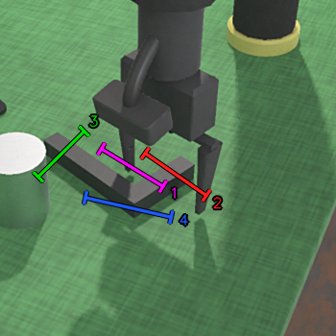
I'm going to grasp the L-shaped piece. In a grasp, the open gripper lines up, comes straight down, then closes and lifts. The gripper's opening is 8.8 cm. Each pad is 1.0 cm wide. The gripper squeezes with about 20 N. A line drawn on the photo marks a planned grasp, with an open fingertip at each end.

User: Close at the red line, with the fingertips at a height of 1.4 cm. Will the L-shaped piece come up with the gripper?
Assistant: Yes
